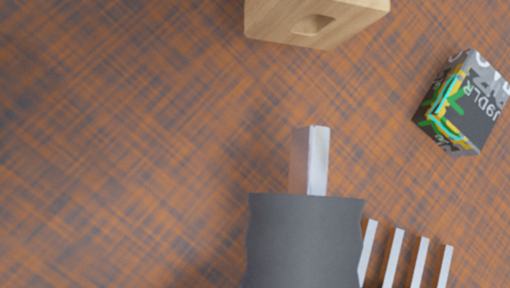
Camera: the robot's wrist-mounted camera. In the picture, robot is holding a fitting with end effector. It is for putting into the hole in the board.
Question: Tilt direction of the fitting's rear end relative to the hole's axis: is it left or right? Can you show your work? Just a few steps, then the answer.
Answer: Leading end at (310, 129)
20 mm back along its center line: (303, 244)
If it were straight, that would be at (310, 244)
The difference has a component of 6.9 px left
At about 5.86 px/mm, that's 6.9 / 5.86 = 1.2 mm
Its rear end leans asin(1.2 / 20) = 3° that way, so its leading end points right
So: left
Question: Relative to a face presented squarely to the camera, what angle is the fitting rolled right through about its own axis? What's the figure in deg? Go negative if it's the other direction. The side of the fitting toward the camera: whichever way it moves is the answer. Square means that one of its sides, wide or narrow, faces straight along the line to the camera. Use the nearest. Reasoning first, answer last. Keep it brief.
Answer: Across its leading end, its midline runs from (300, 127) to (319, 130)
Square to the camera, that would run from (299, 128) to (321, 129)
So it's rolled about 27° right
So: +27
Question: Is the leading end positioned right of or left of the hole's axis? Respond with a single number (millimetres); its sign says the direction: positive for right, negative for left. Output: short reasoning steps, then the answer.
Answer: Leading end at (310, 129), hole at (312, 25)
Gap along the axis ≈ 18.8 mm
Pushed straight in, it lands at (310, 25)
Its miss has a component of 1.9 px left
Scale that way ≈ 5.6 px/mm
Offset = 1.9 / 5.6 = 0.3 mm
So: -0.3
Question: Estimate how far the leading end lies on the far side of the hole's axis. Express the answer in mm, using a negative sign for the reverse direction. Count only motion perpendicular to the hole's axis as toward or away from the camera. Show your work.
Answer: Leading end at (310, 129), hole at (312, 25)
Gap along the axis ≈ 18.8 mm
Pushed straight in, it lands at (310, 25)
Its miss has a component of 0.2 px toward the camera
Scale that way ≈ 2.08 px/mm
Offset = 0.2 / 2.08 = 0.1 mm
So: -0.1
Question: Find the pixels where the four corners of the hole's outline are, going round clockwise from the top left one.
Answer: (289, 31), (310, 13), (337, 18), (314, 36)
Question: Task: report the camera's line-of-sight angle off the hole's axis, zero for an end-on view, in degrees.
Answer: 69
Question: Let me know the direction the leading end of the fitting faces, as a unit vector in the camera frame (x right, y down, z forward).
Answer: [0.05, -0.99, 0.10]
